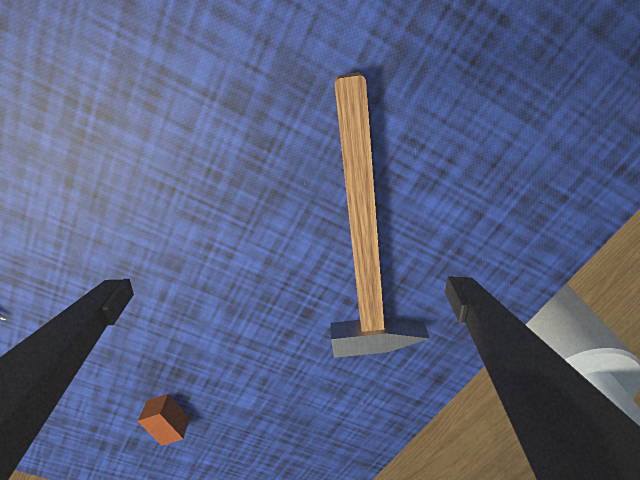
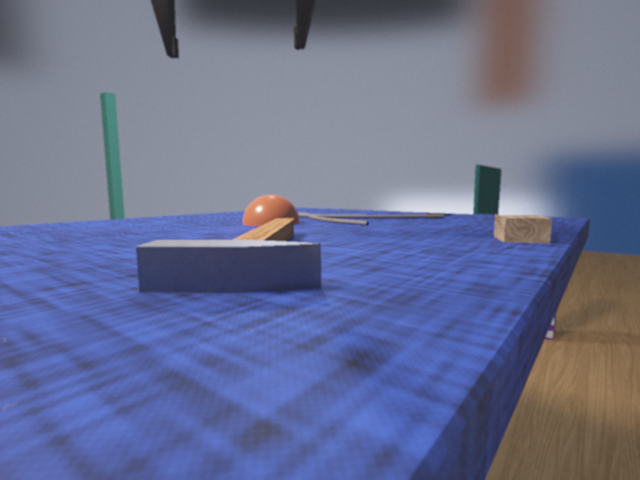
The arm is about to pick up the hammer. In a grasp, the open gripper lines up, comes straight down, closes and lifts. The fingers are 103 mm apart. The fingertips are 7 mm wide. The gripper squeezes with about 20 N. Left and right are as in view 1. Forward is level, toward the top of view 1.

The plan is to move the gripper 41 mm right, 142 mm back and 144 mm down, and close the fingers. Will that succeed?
Yes

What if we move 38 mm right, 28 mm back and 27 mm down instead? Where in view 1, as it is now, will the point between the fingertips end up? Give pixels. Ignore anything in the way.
[385, 303]

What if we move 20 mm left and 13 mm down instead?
[234, 263]

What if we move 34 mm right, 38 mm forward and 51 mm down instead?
[379, 129]

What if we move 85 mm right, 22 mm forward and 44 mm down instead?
[506, 174]
